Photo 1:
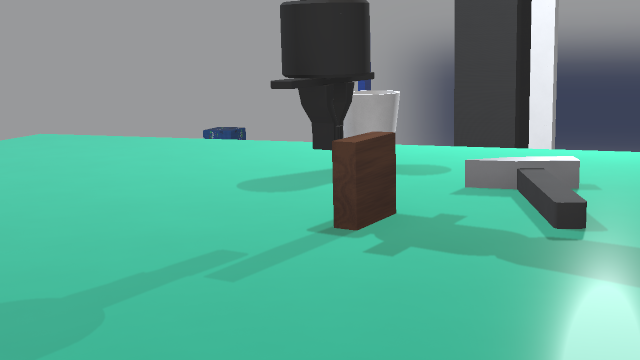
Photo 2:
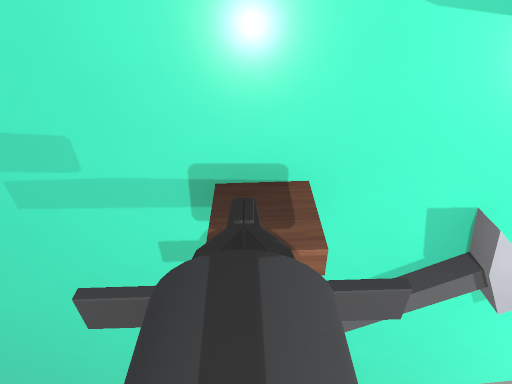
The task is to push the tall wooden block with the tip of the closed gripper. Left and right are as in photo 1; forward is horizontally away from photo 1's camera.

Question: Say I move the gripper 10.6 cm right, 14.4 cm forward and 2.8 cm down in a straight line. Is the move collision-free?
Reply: Yes
